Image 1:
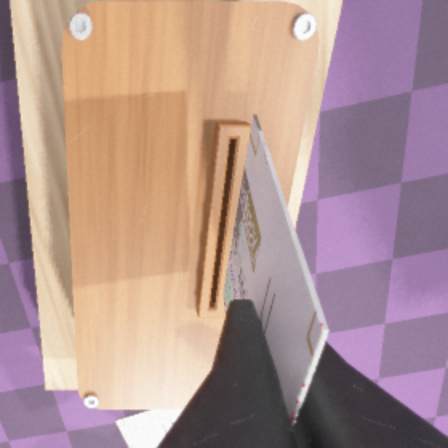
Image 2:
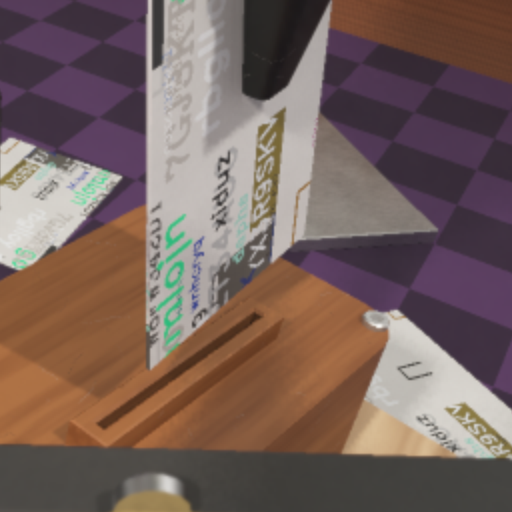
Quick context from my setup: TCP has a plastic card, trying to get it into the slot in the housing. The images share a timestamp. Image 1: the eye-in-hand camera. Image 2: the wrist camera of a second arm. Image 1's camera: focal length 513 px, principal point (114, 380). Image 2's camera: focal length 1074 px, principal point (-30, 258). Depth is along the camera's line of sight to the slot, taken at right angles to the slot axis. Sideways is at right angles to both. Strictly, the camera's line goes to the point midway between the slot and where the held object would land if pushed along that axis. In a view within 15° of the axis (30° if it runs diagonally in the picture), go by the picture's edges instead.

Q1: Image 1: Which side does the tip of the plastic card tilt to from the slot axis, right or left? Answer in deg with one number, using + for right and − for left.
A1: 10
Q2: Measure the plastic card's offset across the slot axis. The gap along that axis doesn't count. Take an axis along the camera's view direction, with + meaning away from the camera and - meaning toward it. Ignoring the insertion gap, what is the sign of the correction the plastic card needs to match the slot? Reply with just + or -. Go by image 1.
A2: +
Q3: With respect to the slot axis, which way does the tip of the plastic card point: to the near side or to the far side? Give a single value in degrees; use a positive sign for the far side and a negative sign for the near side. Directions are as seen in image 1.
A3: -4
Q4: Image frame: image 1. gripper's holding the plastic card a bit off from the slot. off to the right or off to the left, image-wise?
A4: to the right
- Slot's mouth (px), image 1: (222, 232)
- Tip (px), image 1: (237, 214)
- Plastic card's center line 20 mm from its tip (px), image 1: (244, 250)
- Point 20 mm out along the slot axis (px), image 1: (234, 256)
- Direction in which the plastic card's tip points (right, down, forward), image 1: [0.08, -0.70, 0.71]
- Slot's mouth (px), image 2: (185, 363)
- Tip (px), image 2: (229, 298)
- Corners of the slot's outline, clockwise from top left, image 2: (97, 420), (253, 310), (261, 314), (105, 426)
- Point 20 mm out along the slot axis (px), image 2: (206, 286)
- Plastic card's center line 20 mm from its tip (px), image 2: (235, 219)
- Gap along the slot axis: 12.9 mm
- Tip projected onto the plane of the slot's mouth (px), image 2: (215, 346)
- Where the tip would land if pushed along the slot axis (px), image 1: (228, 201)
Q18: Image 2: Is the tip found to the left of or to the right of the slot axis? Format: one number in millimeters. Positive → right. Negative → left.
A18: 5.0
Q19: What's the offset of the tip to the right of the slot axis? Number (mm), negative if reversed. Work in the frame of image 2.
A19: 5.0
